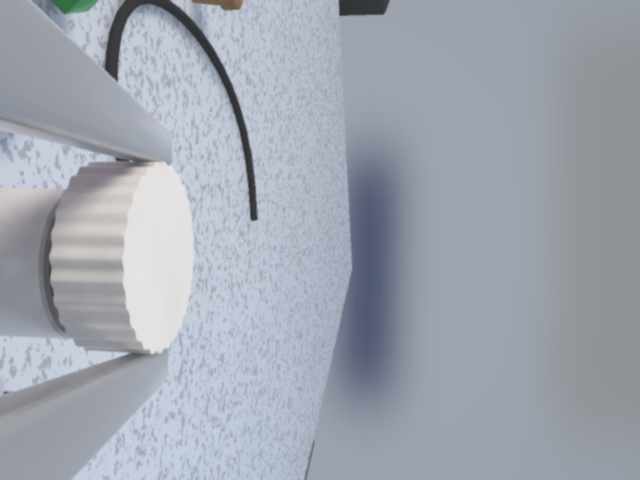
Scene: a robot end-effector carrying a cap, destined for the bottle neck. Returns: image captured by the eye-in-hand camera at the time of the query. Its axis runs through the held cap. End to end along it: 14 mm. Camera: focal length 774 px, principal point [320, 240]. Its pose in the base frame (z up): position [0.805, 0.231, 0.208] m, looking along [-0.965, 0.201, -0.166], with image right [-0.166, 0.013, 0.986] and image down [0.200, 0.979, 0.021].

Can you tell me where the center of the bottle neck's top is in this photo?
[80, 263]

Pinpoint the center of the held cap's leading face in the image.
[97, 255]

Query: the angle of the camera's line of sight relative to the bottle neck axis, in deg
63°

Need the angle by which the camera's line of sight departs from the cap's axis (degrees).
64°

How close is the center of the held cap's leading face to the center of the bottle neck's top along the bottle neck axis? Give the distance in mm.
5.2 mm

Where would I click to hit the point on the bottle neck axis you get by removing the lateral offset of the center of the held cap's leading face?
[103, 264]

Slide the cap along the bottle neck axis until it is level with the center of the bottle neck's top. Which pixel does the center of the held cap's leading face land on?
[74, 255]

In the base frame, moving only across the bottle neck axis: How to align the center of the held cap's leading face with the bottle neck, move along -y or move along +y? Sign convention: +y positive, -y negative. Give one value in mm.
+2.4

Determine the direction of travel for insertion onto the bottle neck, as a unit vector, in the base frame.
[0.00, 0.00, -1.00]

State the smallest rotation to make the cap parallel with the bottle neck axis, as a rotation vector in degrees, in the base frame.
[0, 0, 0]

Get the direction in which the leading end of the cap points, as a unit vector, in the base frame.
[0.00, 0.00, -1.00]

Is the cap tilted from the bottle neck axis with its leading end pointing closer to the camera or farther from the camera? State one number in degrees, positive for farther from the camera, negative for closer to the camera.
0

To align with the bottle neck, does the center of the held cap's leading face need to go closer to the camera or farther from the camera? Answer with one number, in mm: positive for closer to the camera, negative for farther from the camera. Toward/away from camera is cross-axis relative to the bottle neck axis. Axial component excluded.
-2.7

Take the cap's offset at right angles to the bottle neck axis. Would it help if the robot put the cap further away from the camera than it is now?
Yes
